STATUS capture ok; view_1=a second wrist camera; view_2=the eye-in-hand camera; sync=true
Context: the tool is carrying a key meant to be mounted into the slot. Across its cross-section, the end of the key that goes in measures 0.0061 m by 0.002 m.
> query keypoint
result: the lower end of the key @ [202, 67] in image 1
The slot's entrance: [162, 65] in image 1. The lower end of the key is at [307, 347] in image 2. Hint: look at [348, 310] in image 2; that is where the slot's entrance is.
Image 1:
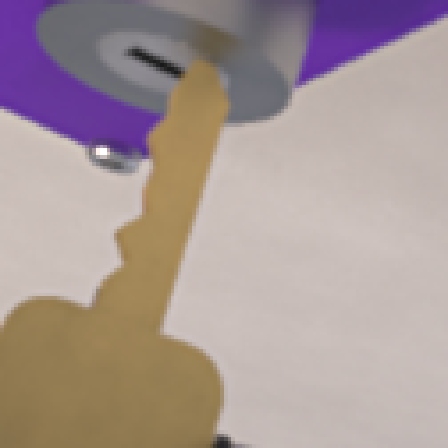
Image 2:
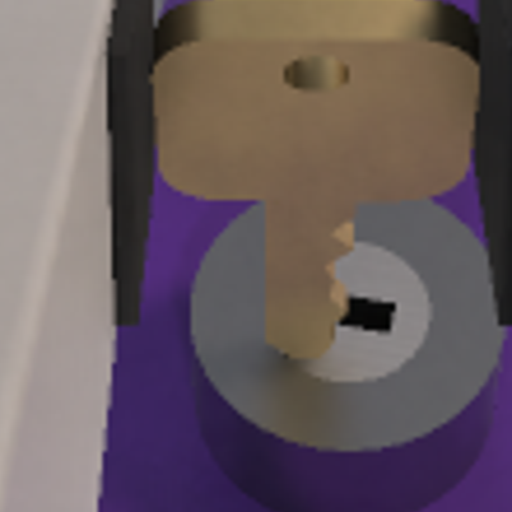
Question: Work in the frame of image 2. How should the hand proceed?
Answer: Tilt the key's back end 4° to the far side, pivoting on its tip. Roll it 13° clockwise, as seen from its back end. Move the key 2.9 mm right and 3.3 mm to the far side. Then push it straight in.
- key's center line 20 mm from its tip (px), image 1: [138, 273]
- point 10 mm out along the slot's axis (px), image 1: [129, 167]
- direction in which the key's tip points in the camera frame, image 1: [0.29, -0.92, 0.27]
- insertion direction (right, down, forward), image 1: [0.30, -0.93, 0.20]
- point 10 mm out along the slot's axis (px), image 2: [350, 239]
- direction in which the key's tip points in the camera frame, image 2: [-0.01, 0.57, 0.82]
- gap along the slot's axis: 0.2 mm
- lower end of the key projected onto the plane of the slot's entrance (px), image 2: [307, 348]
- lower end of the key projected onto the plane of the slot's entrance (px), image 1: [203, 64]
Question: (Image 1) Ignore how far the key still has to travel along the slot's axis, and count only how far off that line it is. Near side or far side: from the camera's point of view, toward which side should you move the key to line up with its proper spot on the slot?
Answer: Far side
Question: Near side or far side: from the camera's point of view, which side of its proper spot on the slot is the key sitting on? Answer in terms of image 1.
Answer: Near side
